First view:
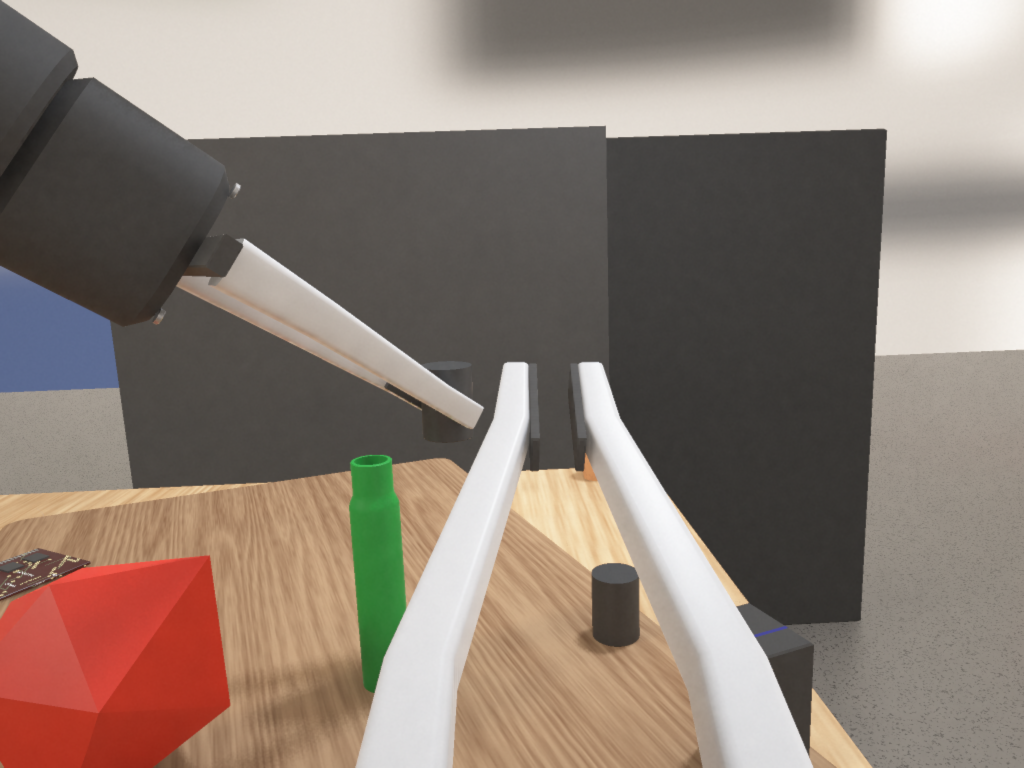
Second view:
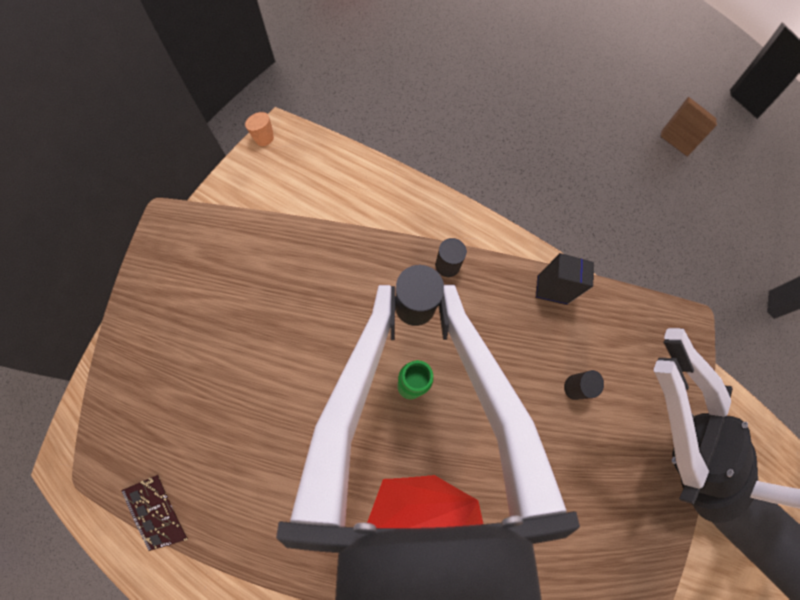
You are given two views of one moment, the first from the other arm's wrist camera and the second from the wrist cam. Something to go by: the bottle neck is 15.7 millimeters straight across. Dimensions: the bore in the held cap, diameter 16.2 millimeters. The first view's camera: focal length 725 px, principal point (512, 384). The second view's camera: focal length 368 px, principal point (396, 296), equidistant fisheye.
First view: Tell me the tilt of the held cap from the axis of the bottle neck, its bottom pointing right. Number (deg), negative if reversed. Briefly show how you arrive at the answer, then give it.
Bottom at (448, 436)
20 mm back along its center line: (446, 388)
If it were straight, that would be at (445, 388)
The difference has a component of 0.7 px right
At about 2.47 px/mm, that's 0.7 / 2.47 = 0.3 mm
Its tail end leans asin(0.3 / 20) = 1° that way, so its bottom points left
So: -1
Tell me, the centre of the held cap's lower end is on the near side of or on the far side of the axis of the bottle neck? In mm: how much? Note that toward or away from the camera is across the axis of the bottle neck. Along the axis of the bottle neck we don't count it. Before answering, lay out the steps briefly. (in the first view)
Bottom at (448, 436), bottle neck at (371, 460)
Gap along the axis ≈ 3.3 mm
Pushed straight on, it lands at (448, 443)
Its miss has a component of 10.6 px to the far side
Scale that way ≈ 0.66 px/mm
Offset = 10.6 / 0.66 = 16.1 mm
So: 16.1 mm to the far side
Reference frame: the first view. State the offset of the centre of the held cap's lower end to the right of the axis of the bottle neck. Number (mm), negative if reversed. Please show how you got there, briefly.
Bottom at (448, 436), bottle neck at (371, 460)
Gap along the axis ≈ 3.3 mm
Pushed straight on, it lands at (448, 443)
Its miss has a component of 78.6 px right
Scale that way ≈ 2.54 px/mm
Offset = 78.6 / 2.54 = 30.9 mm
So: 30.9
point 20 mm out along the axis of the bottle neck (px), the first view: (367, 409)
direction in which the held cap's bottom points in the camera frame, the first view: [0.02, 0.98, 0.19]
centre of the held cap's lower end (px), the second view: (415, 306)
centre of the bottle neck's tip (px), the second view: (417, 375)
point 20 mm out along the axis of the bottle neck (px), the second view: (420, 371)
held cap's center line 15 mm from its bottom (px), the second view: (417, 297)
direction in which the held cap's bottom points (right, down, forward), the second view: [-0.02, 0.30, 0.95]
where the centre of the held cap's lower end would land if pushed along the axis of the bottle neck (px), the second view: (415, 307)
